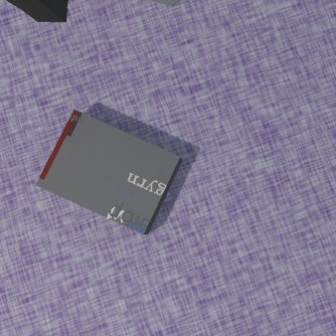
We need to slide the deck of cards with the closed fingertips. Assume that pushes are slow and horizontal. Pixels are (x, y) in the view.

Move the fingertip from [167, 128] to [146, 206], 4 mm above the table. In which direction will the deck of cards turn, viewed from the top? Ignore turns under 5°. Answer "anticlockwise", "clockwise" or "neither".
clockwise
